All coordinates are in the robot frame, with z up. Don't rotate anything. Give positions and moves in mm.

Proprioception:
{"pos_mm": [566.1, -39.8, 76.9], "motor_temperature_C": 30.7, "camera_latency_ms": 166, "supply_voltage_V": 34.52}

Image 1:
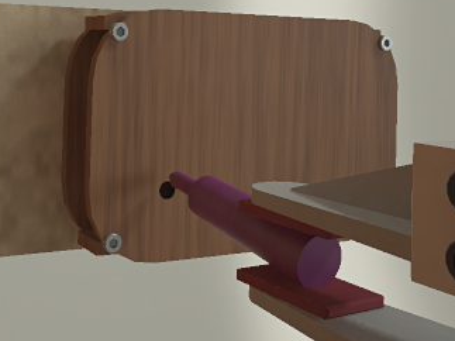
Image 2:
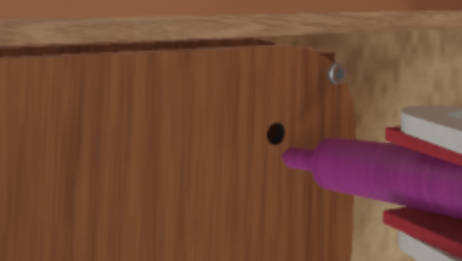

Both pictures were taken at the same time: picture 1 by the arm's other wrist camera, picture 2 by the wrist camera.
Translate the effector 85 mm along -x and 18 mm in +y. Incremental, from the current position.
[-85.0, 18.0, 0.0]

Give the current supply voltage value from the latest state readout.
34.52 V
